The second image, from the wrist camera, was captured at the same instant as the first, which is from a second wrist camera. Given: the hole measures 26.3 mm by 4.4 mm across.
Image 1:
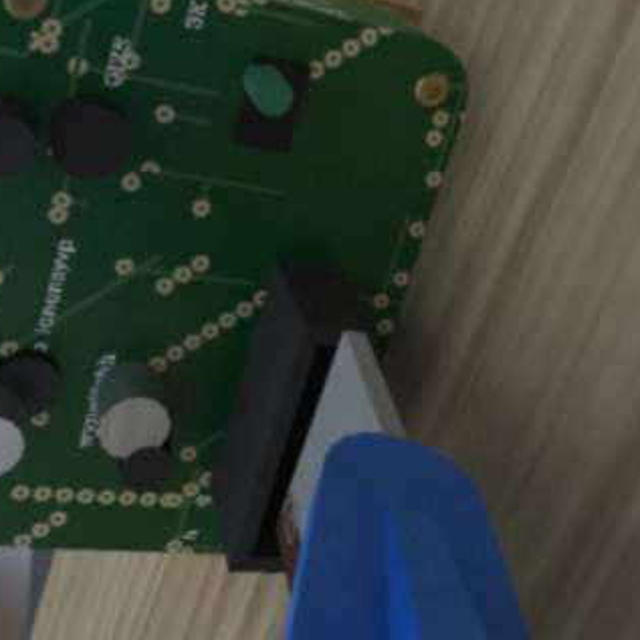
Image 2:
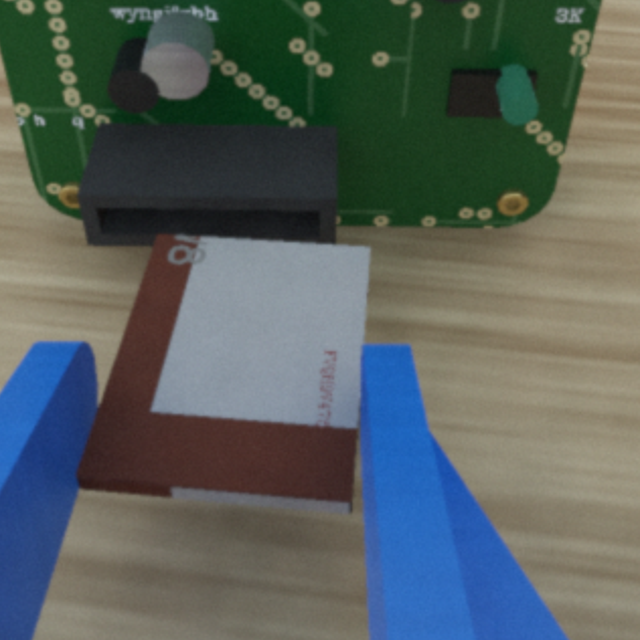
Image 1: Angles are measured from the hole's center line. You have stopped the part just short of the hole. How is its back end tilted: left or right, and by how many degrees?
Left, 4.4°

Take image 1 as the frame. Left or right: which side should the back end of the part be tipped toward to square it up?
Right

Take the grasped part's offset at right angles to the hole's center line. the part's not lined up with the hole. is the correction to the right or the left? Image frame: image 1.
to the left

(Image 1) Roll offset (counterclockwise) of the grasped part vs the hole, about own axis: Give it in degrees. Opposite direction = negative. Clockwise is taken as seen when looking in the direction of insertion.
1.0

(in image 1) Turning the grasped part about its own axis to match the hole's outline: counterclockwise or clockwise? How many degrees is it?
Clockwise, 1.0°

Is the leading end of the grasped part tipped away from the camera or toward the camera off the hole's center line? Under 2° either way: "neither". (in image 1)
Toward

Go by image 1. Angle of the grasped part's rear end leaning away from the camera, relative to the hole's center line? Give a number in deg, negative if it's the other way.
2.9

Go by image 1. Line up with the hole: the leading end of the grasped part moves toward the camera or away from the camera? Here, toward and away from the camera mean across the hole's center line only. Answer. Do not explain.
Away

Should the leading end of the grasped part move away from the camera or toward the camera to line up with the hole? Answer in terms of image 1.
Away

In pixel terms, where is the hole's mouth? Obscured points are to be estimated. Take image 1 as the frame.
[302, 454]

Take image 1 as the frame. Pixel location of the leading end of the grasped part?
[318, 432]

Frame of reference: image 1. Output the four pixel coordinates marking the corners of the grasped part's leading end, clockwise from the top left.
[343, 329], [364, 331], [295, 527], [275, 526]

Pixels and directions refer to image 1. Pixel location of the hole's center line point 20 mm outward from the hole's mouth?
[358, 610]

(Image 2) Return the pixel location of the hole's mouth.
[209, 223]

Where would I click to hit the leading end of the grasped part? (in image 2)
[263, 246]

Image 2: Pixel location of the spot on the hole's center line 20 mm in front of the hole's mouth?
[190, 356]

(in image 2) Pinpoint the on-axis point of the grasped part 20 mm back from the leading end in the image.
[234, 386]

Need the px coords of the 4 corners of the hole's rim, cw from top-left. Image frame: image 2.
[95, 207], [320, 211], [319, 238], [101, 234]

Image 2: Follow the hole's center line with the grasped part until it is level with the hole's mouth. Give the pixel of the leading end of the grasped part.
[265, 213]

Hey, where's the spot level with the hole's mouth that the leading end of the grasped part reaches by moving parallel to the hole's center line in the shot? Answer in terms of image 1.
[304, 398]

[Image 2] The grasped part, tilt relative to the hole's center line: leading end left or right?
Right

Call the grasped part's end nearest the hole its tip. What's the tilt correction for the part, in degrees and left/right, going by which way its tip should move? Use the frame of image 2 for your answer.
5.1° left
